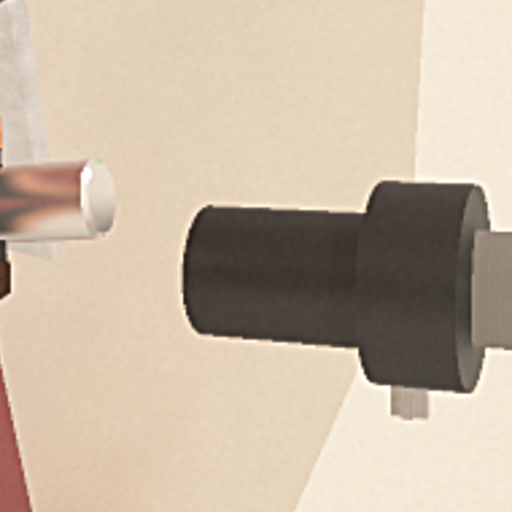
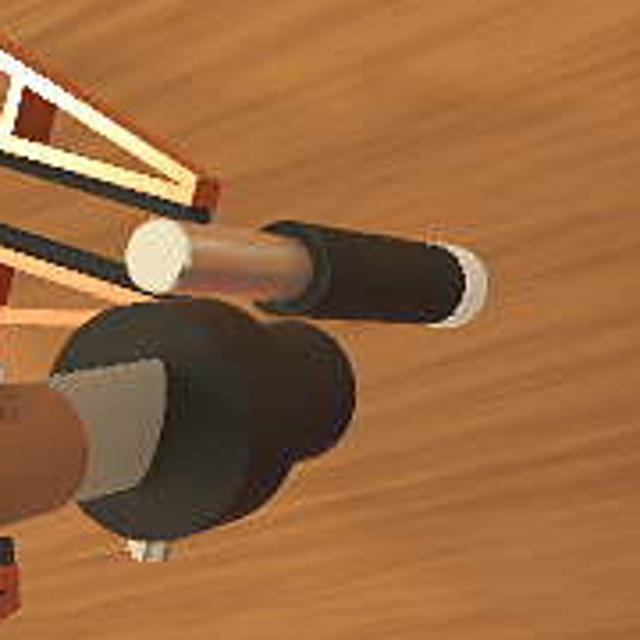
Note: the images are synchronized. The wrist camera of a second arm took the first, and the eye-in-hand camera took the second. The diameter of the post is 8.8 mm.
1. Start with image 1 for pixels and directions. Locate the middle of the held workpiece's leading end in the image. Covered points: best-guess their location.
(204, 269)
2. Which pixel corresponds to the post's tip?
(102, 198)
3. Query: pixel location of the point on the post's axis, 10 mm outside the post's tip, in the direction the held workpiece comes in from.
(189, 192)
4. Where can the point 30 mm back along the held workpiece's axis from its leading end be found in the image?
(458, 287)
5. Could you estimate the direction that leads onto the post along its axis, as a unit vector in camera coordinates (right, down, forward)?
[-0.90, 0.08, 0.43]
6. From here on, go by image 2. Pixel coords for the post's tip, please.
(155, 255)
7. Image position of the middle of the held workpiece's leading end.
(291, 390)
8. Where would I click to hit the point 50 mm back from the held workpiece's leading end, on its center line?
(37, 447)
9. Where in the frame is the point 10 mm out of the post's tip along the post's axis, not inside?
(113, 250)
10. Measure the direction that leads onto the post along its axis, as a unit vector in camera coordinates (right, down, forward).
[0.52, -0.01, 0.86]
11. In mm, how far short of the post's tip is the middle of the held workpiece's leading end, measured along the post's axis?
3.2 mm
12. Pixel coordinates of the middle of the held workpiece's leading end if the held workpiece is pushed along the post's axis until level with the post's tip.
(303, 390)
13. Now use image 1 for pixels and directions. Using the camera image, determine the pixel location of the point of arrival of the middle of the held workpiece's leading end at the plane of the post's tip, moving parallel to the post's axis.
(179, 270)
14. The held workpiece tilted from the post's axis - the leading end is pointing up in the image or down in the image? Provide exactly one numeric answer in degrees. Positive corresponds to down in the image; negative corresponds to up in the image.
-6
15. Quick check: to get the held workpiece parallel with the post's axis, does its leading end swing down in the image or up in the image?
down
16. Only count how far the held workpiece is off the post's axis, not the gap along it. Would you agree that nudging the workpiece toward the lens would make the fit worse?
No
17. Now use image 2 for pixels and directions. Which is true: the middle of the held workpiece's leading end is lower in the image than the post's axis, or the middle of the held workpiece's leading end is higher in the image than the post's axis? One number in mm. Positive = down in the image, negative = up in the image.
14.6
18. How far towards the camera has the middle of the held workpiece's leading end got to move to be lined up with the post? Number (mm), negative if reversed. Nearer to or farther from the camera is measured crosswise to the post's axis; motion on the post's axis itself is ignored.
-19.5
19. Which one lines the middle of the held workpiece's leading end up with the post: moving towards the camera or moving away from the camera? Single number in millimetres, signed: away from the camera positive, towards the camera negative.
19.5
